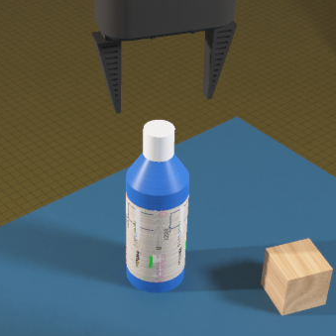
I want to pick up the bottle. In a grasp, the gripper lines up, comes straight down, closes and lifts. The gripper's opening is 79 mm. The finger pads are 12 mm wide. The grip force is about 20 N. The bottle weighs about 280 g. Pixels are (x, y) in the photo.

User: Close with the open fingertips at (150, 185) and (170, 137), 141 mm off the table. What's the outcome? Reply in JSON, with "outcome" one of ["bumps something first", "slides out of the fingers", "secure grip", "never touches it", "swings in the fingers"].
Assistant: {"outcome": "secure grip"}
